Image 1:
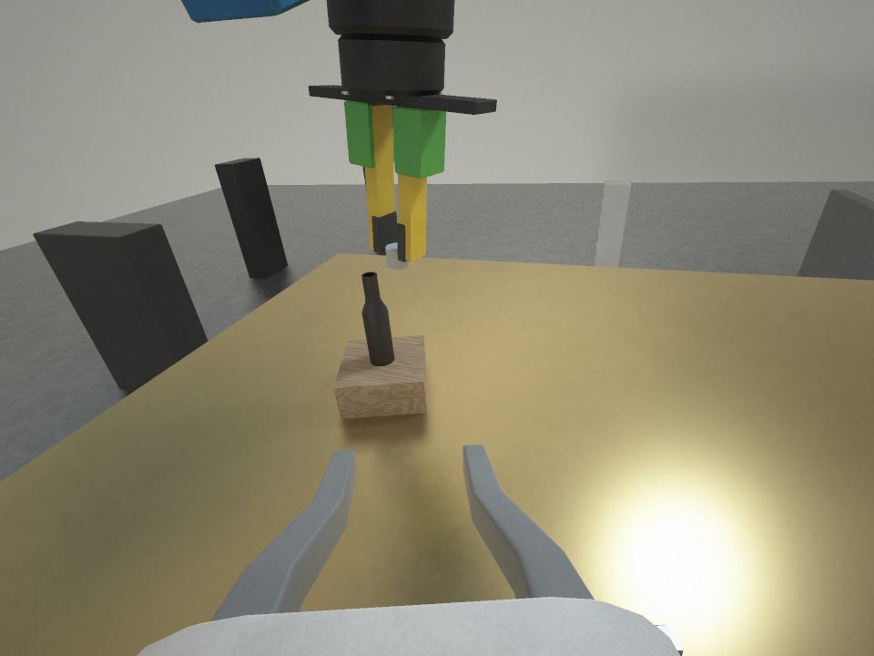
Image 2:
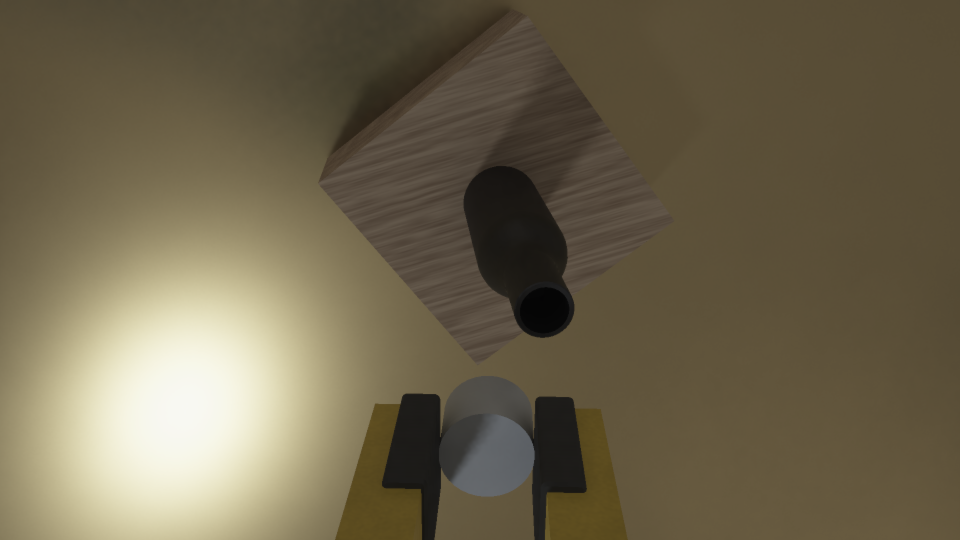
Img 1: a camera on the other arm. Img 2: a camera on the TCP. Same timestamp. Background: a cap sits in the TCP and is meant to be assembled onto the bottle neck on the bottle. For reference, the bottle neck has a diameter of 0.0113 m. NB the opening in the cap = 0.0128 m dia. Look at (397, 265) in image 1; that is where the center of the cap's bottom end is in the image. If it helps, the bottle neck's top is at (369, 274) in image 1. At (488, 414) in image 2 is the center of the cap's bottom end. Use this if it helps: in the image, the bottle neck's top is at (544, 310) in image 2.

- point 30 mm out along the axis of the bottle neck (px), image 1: (362, 234)
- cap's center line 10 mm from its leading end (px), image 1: (397, 252)
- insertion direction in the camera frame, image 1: [0.07, 0.87, 0.49]
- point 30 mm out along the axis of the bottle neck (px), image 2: (575, 386)
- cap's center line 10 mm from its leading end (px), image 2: (487, 442)
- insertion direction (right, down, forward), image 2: [-0.09, -0.34, 0.94]
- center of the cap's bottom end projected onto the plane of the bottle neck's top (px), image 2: (487, 408)
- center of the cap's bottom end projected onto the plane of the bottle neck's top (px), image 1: (397, 267)
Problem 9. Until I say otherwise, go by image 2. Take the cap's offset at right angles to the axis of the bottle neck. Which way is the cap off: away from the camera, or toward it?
away
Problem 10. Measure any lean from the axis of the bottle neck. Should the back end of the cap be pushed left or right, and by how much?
Right, 6°
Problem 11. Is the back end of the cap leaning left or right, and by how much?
Left, 6°
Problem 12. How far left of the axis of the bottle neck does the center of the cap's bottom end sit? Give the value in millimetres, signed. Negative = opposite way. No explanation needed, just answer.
15
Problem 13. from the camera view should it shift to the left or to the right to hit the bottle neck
to the right
